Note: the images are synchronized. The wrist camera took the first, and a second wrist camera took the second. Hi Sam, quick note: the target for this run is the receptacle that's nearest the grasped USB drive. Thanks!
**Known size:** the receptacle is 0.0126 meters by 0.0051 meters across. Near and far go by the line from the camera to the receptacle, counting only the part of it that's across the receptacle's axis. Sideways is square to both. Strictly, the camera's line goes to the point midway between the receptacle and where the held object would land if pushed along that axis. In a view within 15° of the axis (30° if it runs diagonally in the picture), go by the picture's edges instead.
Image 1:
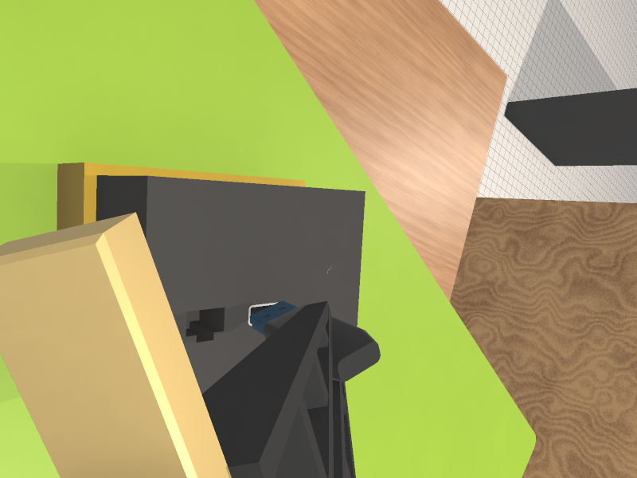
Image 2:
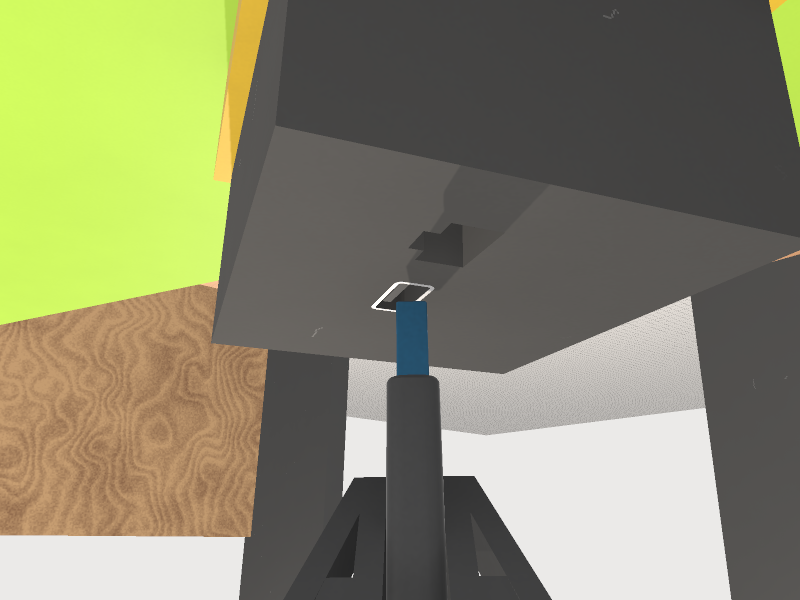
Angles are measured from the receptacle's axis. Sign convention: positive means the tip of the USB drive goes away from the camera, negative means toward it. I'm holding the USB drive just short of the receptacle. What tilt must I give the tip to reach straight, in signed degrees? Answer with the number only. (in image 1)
-7
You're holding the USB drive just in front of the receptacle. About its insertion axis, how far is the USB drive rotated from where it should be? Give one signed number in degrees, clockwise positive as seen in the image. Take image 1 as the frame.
-20°
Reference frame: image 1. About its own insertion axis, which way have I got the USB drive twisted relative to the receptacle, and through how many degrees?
Counterclockwise, through 20 degrees.
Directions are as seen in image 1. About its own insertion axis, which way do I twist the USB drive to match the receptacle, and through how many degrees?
Clockwise, through 20 degrees.
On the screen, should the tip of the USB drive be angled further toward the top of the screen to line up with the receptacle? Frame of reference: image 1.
No
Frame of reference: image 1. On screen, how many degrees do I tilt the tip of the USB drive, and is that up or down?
4°, down
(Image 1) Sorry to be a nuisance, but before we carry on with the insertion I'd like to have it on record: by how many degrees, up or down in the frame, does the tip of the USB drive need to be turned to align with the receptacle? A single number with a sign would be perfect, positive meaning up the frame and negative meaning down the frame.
-4°
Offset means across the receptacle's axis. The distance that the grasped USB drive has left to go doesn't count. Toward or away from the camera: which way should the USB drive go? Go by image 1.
Away from the camera
